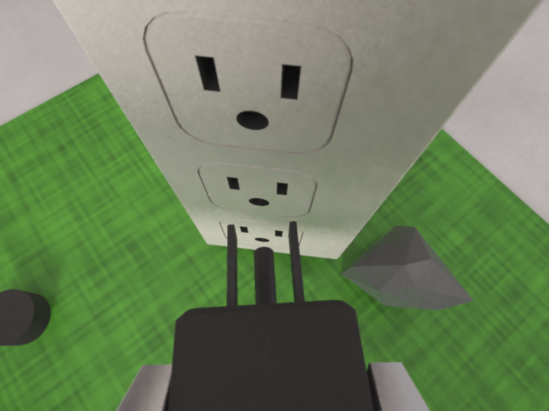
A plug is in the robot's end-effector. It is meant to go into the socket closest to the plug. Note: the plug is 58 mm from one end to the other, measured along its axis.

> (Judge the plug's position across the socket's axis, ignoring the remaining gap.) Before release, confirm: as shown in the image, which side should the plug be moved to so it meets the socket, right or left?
Left
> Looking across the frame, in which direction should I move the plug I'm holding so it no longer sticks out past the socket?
To the left.
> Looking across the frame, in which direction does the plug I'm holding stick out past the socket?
To the right.
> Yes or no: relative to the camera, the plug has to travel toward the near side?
No
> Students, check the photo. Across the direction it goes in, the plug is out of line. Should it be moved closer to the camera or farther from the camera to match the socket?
Farther
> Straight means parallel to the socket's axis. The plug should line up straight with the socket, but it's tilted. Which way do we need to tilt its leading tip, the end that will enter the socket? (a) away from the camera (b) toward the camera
b
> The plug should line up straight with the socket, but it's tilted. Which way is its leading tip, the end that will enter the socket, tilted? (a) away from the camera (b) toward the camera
a
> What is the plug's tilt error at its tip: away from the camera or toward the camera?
The tip is off by 11° away from the camera.
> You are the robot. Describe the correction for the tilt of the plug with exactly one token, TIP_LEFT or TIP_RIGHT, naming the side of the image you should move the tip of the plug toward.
TIP_RIGHT
